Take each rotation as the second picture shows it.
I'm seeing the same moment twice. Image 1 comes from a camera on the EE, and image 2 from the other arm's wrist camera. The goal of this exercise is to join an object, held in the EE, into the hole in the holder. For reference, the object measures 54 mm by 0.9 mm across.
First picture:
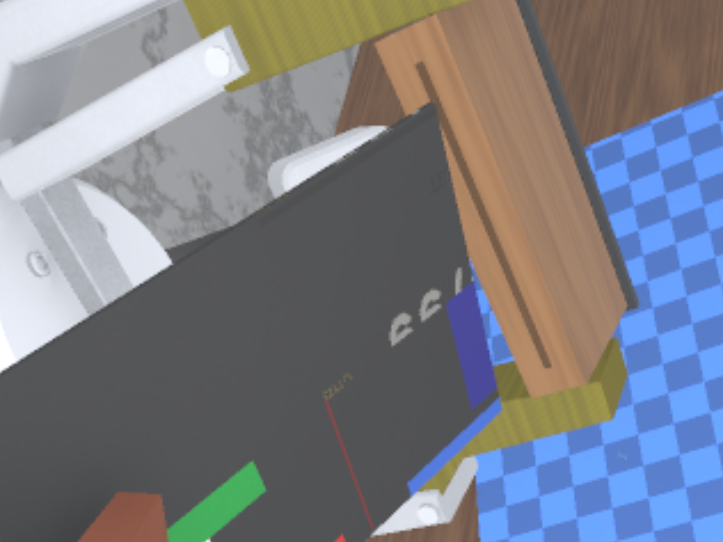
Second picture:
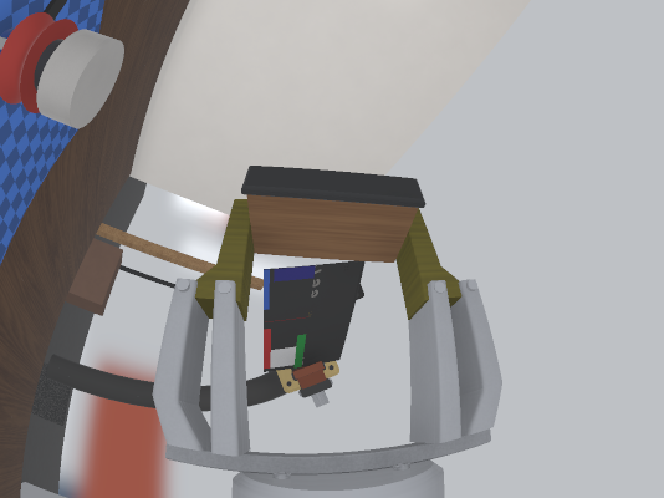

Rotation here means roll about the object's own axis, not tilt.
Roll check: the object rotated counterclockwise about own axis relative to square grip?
no
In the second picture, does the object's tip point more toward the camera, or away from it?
toward
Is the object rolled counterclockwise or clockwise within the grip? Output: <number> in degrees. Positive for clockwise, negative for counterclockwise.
+14
